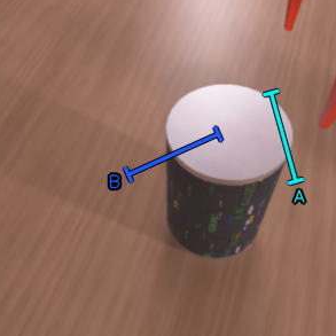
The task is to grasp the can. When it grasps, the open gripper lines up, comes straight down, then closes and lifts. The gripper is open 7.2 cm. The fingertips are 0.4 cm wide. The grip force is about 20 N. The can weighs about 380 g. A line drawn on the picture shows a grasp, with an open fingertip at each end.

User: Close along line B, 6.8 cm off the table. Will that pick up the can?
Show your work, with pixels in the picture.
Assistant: Open fingertips: [128, 174] and [218, 134]
Way in: a finger hits the can at [223, 90].
Answer: No.
